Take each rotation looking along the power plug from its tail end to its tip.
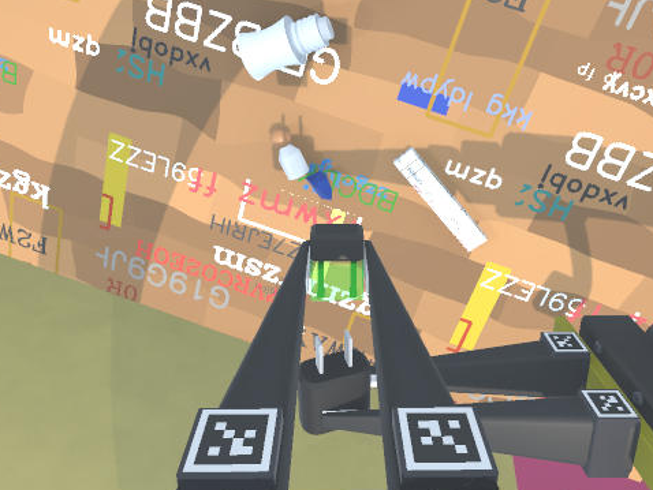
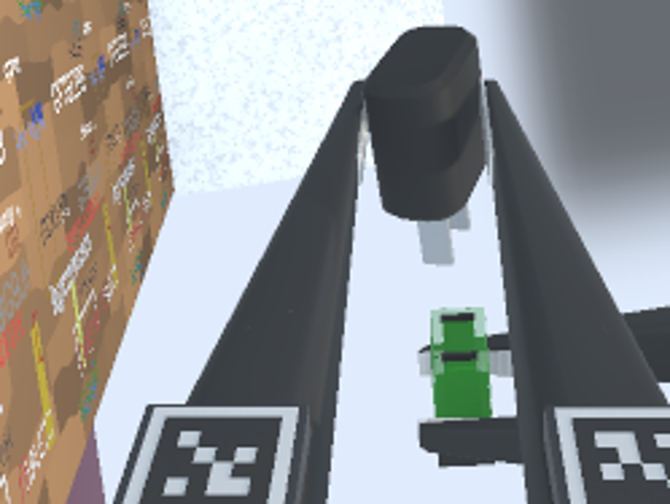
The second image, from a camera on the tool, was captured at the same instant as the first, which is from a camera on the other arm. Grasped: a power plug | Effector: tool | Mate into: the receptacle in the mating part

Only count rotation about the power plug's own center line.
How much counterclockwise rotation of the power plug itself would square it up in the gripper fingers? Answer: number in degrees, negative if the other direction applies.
+18
